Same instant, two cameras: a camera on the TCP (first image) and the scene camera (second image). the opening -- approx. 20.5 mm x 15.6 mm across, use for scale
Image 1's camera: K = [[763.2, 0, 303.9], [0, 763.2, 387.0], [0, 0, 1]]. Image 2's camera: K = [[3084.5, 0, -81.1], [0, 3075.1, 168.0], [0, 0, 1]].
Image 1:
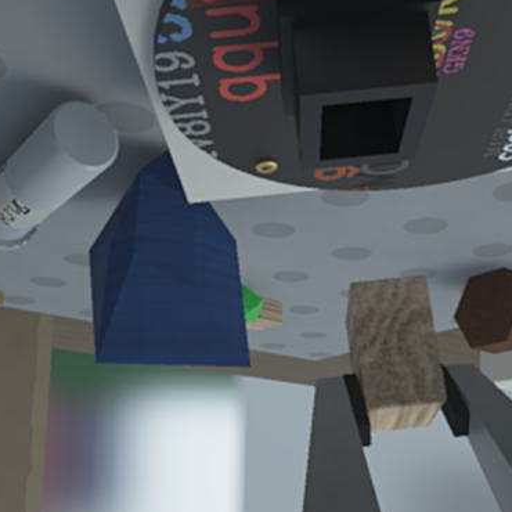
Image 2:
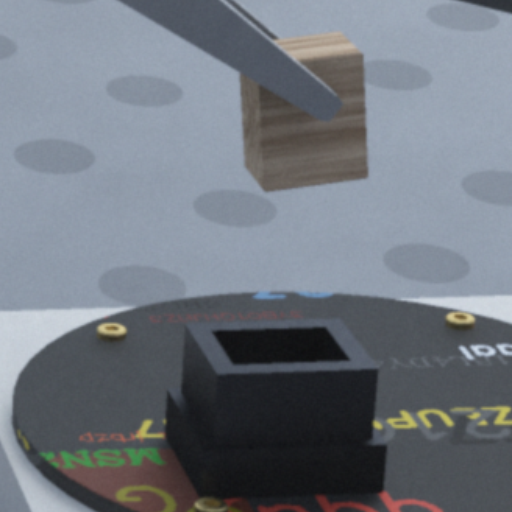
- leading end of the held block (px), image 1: (382, 298)
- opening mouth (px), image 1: (362, 131)
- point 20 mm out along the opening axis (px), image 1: (376, 235)
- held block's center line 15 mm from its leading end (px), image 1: (394, 378)
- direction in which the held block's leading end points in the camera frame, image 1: [-0.11, -0.95, 0.28]
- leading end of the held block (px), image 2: (305, 173)
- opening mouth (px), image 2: (280, 345)
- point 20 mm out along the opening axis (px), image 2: (288, 235)
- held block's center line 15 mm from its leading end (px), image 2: (302, 89)
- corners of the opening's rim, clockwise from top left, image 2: (210, 330), (325, 326), (351, 361), (233, 365)
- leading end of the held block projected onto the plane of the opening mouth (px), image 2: (293, 345)
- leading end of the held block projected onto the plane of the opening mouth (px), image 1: (362, 137)
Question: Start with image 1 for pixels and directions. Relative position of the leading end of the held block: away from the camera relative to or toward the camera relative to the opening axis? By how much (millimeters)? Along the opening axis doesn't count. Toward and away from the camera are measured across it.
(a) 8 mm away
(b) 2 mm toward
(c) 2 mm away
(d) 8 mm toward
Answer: c
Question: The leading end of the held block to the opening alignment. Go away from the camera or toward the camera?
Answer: toward
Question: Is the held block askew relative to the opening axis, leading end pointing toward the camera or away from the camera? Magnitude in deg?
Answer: away, 6.5°
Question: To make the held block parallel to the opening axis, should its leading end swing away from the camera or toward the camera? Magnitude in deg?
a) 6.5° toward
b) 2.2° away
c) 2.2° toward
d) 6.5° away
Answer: a
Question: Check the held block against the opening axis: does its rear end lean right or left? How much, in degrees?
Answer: right, 1.1°
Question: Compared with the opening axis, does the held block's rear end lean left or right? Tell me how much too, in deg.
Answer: right, 1.1°
